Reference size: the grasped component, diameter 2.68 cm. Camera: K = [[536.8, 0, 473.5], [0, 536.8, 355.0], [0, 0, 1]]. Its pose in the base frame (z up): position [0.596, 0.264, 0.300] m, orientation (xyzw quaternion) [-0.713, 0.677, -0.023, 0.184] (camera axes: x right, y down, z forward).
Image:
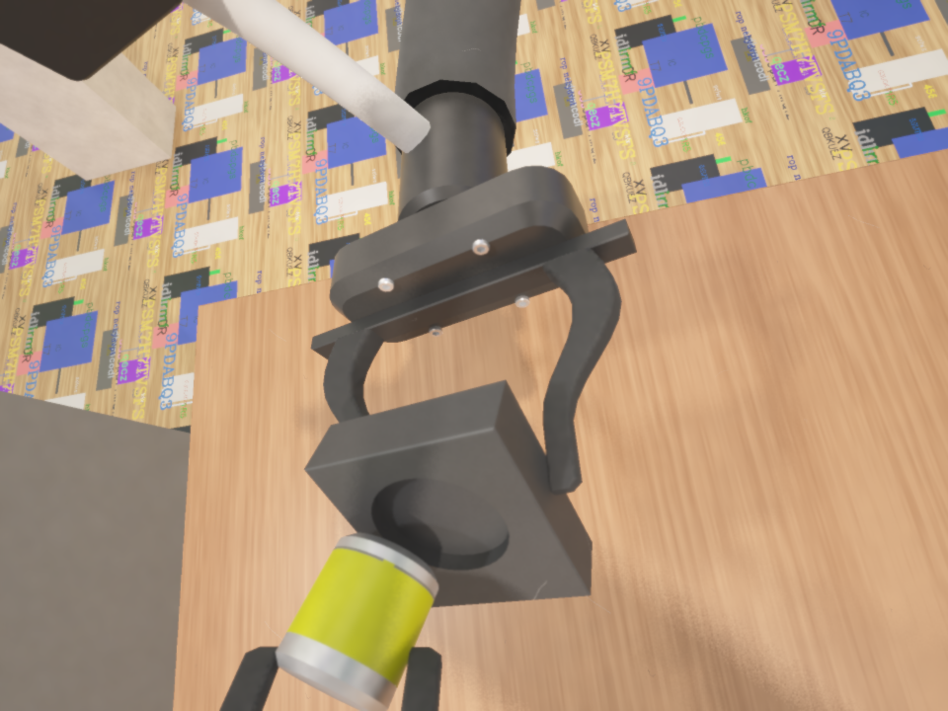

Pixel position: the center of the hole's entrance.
(439, 527)
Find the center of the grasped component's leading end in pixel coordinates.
(391, 557)
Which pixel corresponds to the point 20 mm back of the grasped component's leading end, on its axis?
(350, 641)
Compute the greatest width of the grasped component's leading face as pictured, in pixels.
93
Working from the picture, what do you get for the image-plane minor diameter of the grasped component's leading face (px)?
26
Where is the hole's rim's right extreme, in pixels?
(506, 550)
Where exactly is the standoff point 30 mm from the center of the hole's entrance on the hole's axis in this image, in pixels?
(401, 653)
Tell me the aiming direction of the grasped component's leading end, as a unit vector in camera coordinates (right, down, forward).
[0.37, -0.71, 0.60]
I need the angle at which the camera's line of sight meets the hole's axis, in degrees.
55
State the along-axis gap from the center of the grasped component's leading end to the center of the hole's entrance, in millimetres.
6
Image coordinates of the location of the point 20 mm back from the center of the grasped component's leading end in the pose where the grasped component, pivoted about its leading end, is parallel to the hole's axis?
(362, 638)
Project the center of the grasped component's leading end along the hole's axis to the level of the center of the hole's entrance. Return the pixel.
(399, 538)
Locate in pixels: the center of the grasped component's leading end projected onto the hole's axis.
(432, 547)
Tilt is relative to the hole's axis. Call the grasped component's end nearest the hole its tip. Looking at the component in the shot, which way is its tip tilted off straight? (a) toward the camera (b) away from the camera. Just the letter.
a
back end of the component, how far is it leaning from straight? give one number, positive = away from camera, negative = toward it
+15°
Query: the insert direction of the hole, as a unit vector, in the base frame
[0.79, 0.00, -0.61]
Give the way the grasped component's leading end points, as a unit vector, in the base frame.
[0.88, -0.21, -0.43]
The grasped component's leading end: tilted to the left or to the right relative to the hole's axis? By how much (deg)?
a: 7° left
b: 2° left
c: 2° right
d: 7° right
d
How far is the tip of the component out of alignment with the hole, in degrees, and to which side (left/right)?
7 degrees, right
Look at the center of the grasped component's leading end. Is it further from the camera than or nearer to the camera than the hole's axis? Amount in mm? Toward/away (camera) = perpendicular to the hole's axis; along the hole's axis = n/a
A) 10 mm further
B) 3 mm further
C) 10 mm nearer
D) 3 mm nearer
A
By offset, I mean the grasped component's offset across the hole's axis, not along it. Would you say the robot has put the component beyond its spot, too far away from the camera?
Yes
